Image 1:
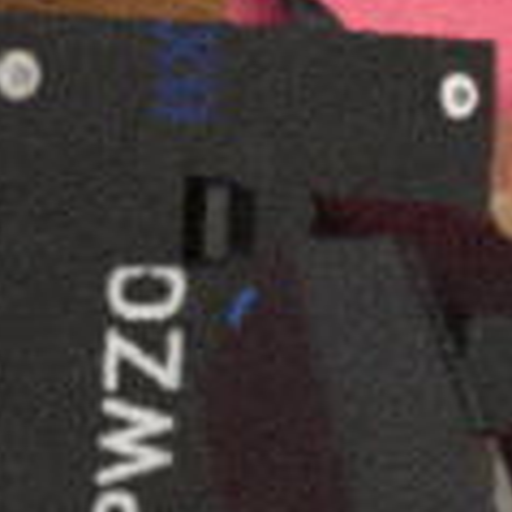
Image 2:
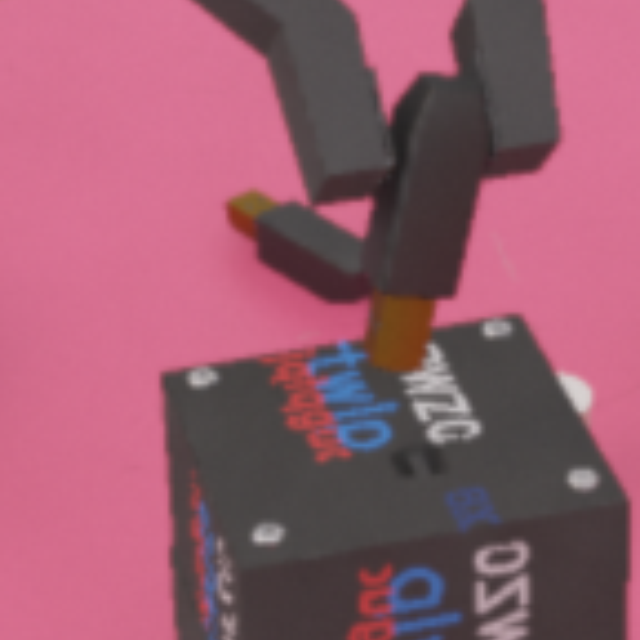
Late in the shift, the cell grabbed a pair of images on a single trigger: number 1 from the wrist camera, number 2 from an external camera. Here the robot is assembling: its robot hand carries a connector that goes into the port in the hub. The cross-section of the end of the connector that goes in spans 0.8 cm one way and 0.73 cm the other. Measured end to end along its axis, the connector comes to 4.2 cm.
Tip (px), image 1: [351, 243]
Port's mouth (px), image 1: [219, 222]
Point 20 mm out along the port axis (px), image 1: [324, 246]
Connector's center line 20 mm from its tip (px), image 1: [419, 297]
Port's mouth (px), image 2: [418, 461]
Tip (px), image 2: [390, 360]
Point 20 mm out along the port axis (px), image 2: [415, 343]
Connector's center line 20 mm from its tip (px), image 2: [418, 230]
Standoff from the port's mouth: 18 mm
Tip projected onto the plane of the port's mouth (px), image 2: [393, 465]
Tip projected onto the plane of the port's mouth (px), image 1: [255, 222]

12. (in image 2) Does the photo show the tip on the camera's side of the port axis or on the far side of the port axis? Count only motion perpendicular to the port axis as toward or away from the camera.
Camera's side

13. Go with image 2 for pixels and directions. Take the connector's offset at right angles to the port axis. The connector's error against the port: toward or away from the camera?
Toward

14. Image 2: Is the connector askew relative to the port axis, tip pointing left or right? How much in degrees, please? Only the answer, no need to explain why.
13° left

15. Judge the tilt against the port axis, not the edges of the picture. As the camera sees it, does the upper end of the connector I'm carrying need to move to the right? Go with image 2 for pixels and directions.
No

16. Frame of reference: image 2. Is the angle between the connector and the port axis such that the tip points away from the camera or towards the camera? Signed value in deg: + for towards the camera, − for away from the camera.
9

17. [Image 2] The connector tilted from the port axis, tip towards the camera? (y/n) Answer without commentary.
Yes

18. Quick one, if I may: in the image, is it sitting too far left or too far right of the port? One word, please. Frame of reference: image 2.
left

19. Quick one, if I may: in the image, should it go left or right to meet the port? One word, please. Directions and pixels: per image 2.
right
